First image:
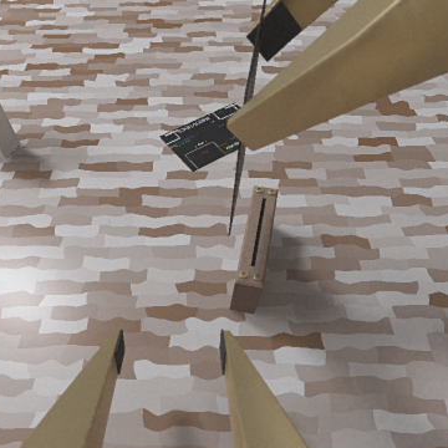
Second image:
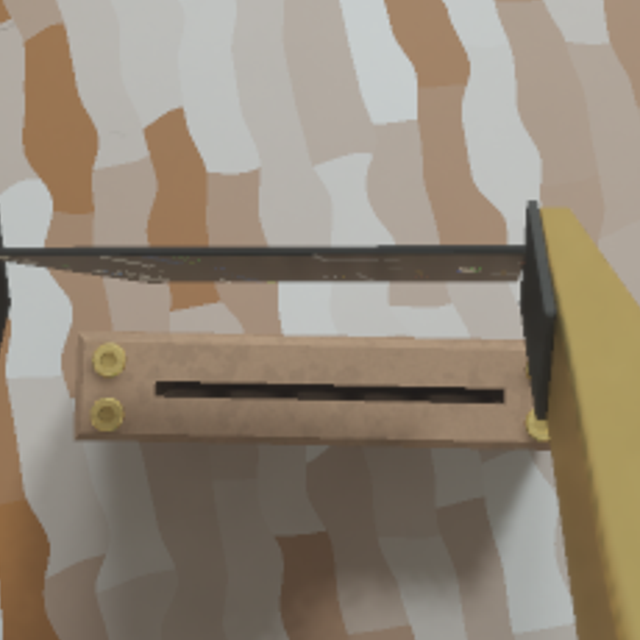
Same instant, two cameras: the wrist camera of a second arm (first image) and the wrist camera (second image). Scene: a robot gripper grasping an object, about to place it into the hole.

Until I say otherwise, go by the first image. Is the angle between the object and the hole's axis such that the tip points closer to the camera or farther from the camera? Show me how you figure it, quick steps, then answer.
Tip at (236, 196)
50 mm back along its center line: (245, 124)
If it were straight, that would be at (248, 116)
The difference has a component of 7.0 px closer to the camera
At about 1.46 px/mm, that's 7.0 / 1.46 = 4.8 mm
Its rear end leans asin(4.8 / 50) = 6° that way, so its tip points farther from the camera
=> Farther
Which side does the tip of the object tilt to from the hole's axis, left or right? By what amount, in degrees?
0°
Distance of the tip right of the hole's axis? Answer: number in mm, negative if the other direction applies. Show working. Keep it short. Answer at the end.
Tip at (236, 196), hole at (259, 230)
Gap along the axis ≈ 26.5 mm
Pushed straight in, it lands at (232, 226)
Its miss has a component of 27.1 px left
Scale that way ≈ 1.58 px/mm
Offset = 27.1 / 1.58 = 17.2 mm
=> -17.2
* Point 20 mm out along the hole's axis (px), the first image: (264, 208)
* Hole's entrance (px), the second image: (329, 392)
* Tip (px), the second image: (330, 279)
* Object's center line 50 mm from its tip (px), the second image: (289, 265)
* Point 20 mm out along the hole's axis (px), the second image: (329, 398)
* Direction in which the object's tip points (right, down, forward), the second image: [0.10, 0.16, 0.98]
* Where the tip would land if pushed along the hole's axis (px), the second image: (331, 283)
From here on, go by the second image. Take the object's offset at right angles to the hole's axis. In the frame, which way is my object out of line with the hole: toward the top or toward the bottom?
top
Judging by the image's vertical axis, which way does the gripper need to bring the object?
Down
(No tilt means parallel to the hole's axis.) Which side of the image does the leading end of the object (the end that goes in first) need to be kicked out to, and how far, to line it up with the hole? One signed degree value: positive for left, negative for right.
6°
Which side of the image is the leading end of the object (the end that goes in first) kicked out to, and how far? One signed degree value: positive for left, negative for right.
-6°
